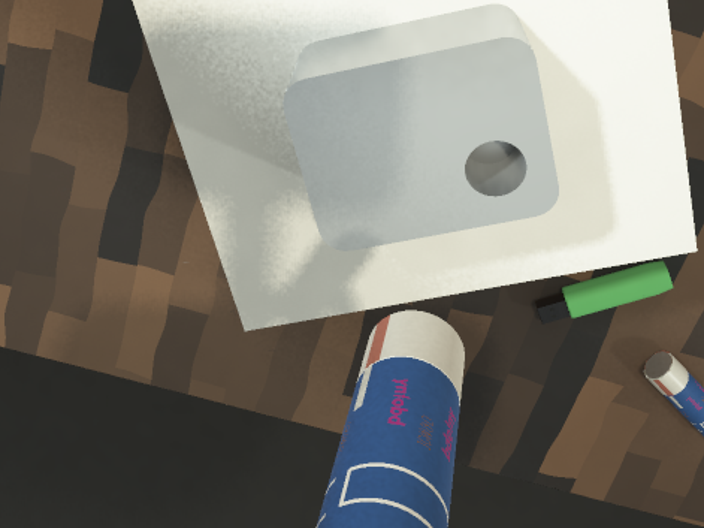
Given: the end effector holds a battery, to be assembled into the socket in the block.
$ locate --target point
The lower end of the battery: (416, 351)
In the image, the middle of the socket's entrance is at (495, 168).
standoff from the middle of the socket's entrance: 90.1 mm
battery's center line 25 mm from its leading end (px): (391, 479)
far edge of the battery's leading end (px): (422, 391)
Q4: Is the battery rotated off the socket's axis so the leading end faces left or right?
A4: right
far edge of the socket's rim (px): (498, 196)
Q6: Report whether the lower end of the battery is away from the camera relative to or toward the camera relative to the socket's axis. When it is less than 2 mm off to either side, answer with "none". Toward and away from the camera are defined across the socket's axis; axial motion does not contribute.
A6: toward
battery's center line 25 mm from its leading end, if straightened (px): (418, 487)
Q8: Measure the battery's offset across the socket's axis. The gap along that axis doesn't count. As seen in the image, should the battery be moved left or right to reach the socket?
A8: Right
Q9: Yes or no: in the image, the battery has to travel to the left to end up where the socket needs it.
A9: No
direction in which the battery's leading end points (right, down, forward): [0.16, -0.31, 0.94]
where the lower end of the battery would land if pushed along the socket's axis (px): (411, 113)
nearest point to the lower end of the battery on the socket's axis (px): (554, 434)
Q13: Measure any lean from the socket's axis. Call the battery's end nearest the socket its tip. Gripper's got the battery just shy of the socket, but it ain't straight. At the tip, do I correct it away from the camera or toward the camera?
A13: Toward
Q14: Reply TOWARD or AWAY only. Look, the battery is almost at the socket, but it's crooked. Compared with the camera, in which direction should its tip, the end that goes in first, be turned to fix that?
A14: TOWARD
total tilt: 8°
